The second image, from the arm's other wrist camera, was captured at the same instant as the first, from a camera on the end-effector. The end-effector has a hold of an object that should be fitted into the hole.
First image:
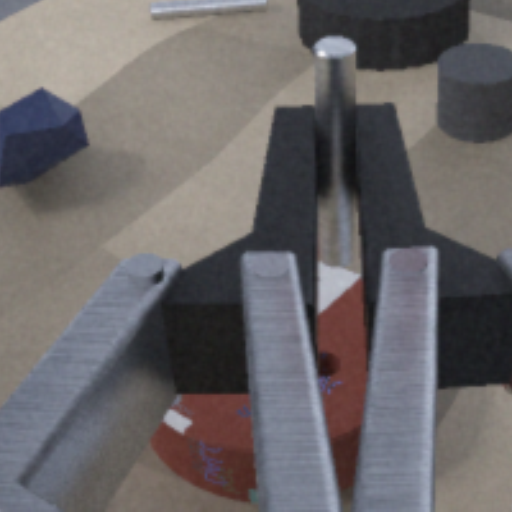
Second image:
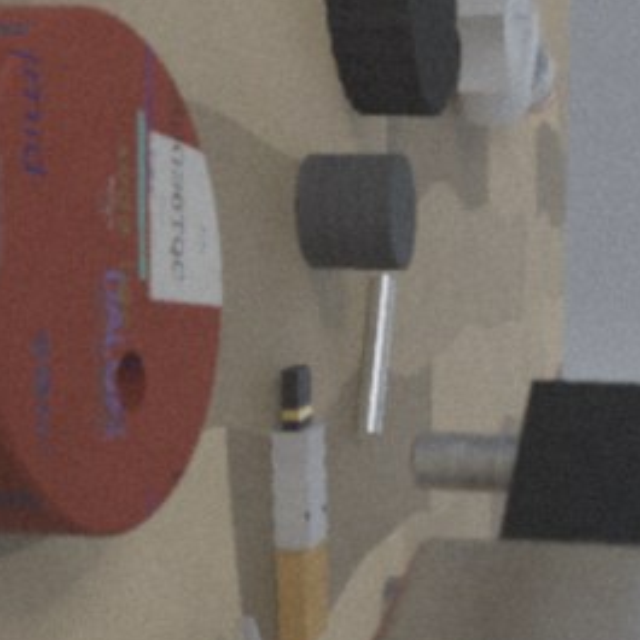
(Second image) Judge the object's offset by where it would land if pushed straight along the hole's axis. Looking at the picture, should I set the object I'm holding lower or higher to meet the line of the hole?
higher
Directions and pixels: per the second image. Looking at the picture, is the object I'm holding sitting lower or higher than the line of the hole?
lower
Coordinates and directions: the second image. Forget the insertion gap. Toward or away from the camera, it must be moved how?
Away from the camera
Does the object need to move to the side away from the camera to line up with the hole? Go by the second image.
Yes
